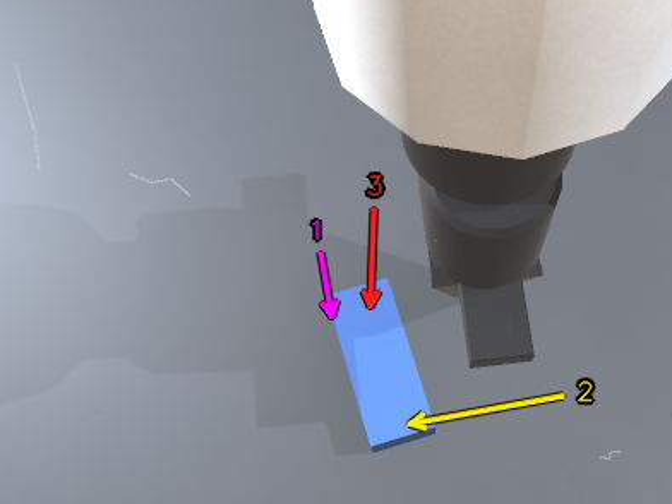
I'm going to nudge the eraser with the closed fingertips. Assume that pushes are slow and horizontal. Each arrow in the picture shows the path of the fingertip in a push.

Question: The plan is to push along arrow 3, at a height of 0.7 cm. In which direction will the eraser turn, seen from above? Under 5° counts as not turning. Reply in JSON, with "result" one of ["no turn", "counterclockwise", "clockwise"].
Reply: {"result": "no turn"}
